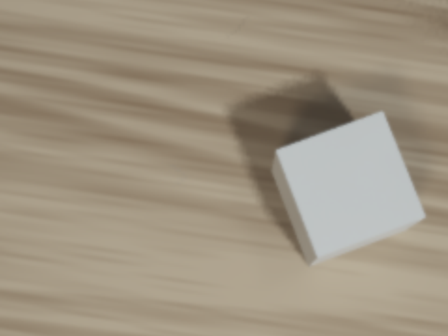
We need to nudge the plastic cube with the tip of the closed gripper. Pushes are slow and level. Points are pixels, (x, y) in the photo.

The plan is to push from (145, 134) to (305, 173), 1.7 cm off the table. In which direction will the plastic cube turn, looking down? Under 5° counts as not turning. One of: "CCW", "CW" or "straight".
CW
